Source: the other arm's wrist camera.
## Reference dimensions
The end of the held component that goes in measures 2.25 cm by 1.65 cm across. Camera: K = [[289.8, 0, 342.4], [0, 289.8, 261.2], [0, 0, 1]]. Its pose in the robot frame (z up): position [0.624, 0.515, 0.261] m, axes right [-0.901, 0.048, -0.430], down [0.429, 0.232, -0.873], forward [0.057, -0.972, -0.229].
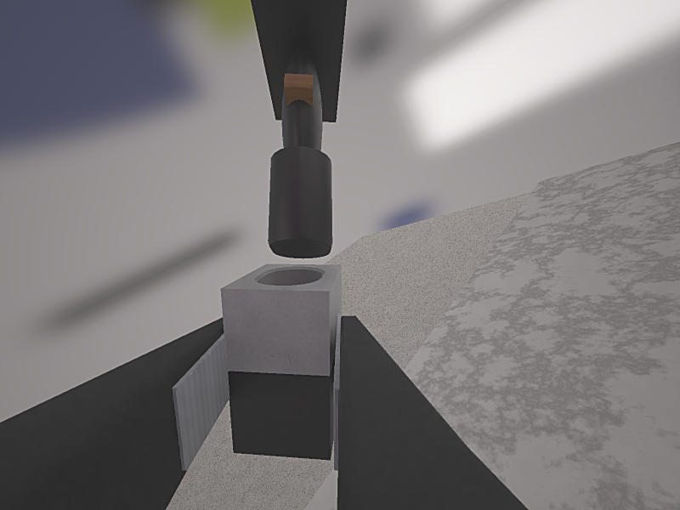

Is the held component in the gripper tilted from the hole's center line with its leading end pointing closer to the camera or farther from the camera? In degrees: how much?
22 deg closer
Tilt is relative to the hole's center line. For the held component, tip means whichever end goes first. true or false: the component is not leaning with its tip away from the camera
true
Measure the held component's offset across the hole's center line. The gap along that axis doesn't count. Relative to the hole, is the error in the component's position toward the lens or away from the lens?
Toward the lens
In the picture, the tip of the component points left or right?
left
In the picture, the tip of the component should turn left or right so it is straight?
right
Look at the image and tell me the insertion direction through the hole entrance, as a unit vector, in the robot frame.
[0.43, 0.05, -0.90]
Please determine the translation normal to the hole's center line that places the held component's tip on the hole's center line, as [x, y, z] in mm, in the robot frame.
[3.3, -5.5, 1.2]
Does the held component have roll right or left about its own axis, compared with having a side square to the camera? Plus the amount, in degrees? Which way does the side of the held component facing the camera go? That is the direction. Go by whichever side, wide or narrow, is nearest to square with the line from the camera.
3 deg left
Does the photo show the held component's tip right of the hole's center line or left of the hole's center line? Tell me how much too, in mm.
3 mm right
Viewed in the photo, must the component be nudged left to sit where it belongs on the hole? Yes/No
Yes
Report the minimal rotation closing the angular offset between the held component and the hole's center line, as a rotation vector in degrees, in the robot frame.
[-20, 0, -10]
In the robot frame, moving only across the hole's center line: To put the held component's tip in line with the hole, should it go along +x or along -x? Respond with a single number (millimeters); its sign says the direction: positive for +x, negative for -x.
+3
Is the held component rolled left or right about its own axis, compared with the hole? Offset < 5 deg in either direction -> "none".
Right
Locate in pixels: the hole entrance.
(291, 274)
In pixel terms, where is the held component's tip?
(301, 250)
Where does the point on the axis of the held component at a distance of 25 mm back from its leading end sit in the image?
(302, 164)
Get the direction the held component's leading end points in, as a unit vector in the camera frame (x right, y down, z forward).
[0.02, 0.98, -0.20]
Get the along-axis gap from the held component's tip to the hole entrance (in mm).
8
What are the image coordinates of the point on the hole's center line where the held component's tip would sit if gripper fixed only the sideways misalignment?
(290, 247)
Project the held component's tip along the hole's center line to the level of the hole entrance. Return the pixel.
(302, 279)
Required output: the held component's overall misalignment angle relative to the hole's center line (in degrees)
22
